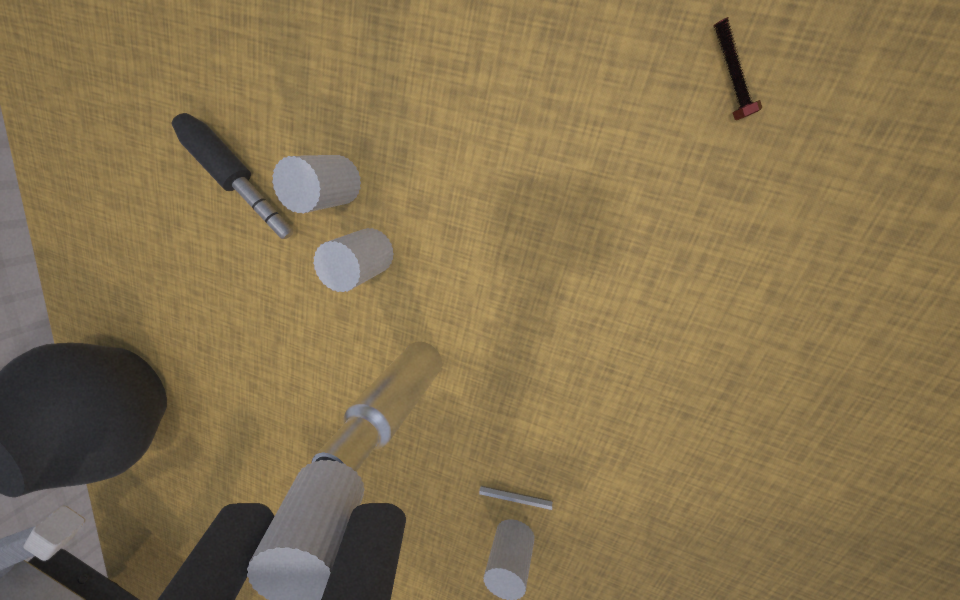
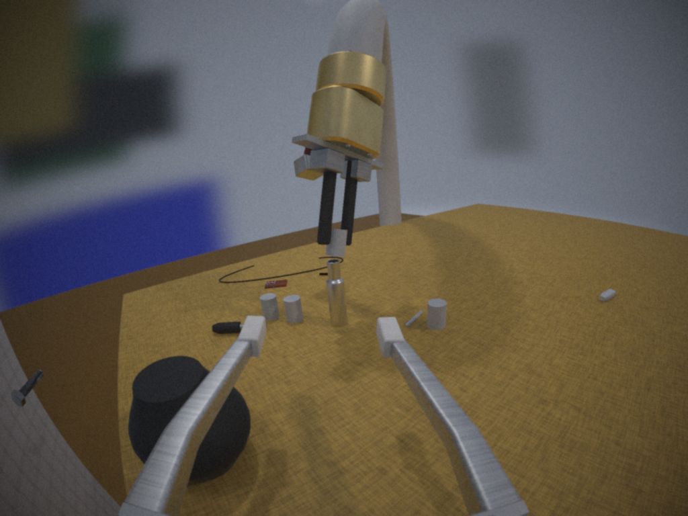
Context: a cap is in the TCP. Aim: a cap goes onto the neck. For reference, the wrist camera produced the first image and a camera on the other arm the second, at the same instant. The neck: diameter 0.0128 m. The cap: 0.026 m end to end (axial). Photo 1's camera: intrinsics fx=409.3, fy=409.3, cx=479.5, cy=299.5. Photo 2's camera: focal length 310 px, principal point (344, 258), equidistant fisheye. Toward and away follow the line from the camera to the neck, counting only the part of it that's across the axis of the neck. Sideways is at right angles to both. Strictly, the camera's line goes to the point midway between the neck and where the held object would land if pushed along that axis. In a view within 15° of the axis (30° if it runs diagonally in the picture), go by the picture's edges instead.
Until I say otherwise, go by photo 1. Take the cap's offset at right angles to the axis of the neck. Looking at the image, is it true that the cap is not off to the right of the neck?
No
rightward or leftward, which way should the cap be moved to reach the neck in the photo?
leftward
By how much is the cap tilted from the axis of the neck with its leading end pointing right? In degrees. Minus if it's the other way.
-12.7
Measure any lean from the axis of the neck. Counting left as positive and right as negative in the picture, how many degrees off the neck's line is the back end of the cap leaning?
-12.7°
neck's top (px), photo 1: (329, 471)
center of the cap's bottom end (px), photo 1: (330, 486)
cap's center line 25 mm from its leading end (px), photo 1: (291, 574)
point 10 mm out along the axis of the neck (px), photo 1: (307, 497)
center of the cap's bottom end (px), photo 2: (335, 255)
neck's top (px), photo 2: (333, 261)
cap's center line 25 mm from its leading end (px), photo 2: (337, 230)
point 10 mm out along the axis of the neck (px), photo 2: (332, 251)
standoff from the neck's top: 5 mm
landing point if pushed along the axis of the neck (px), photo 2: (335, 260)
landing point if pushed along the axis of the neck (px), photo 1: (340, 474)
